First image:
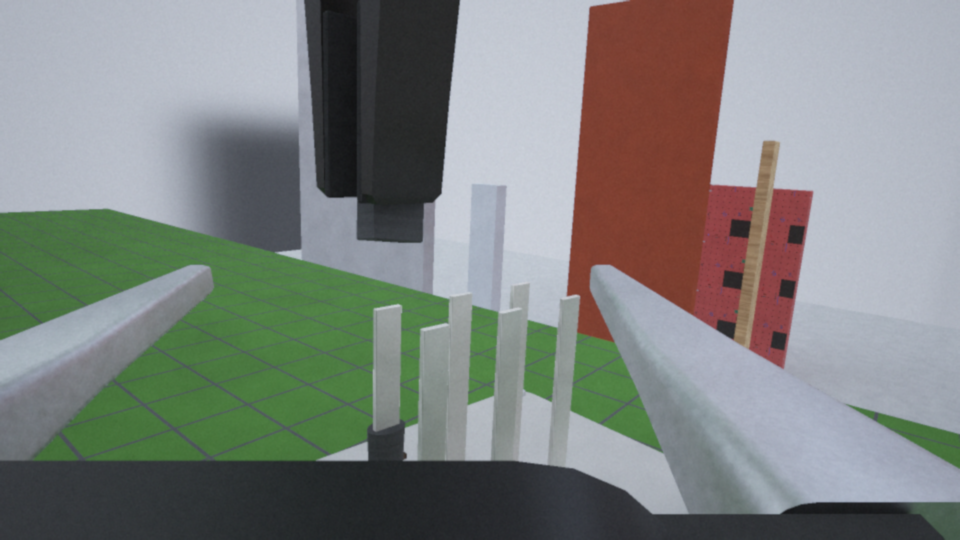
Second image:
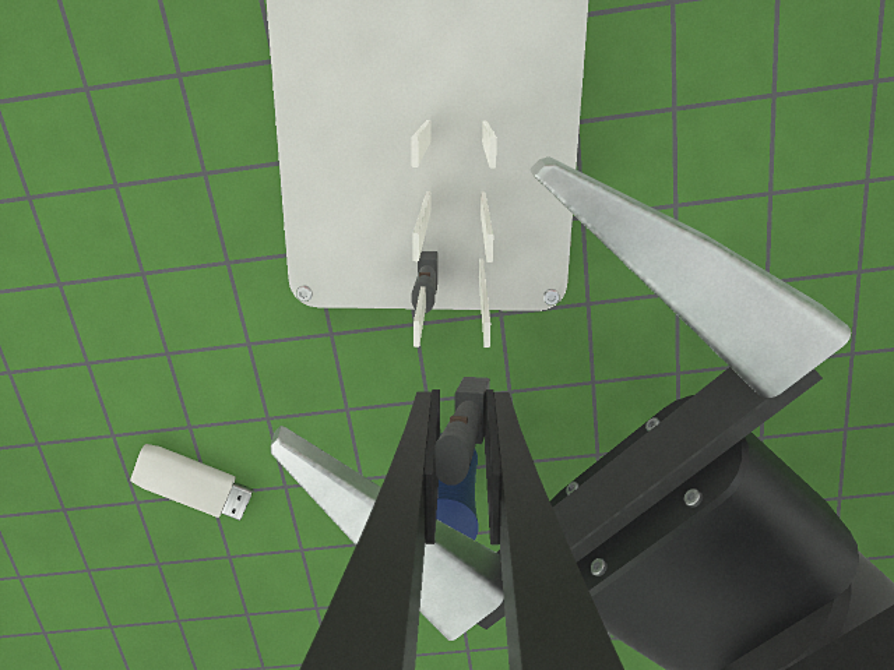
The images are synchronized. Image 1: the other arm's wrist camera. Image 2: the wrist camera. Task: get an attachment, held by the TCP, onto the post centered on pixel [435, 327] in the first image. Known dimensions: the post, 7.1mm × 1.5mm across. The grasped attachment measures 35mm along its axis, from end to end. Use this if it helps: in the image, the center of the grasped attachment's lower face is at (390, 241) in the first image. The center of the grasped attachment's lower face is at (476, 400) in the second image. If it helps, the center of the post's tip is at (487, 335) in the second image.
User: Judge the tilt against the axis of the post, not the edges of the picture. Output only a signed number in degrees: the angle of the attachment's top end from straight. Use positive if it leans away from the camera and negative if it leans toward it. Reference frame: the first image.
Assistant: 12
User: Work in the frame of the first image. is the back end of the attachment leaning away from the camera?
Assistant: yes
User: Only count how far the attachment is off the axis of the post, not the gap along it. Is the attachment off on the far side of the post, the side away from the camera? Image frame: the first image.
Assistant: No
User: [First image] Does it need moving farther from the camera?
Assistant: Yes.
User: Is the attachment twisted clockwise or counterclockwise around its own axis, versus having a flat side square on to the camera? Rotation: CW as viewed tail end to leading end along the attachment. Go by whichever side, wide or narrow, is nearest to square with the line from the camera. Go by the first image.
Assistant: Counterclockwise
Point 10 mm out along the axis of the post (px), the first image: (436, 281)
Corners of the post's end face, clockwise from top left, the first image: (419, 329), (445, 323), (450, 325), (424, 330)
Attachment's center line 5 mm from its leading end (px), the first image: (390, 216)
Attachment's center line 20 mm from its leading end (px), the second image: (462, 431)
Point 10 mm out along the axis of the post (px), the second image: (488, 349)
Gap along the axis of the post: 18.8 mm
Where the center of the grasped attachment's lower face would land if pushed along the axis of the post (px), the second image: (474, 369)
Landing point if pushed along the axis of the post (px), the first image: (389, 331)
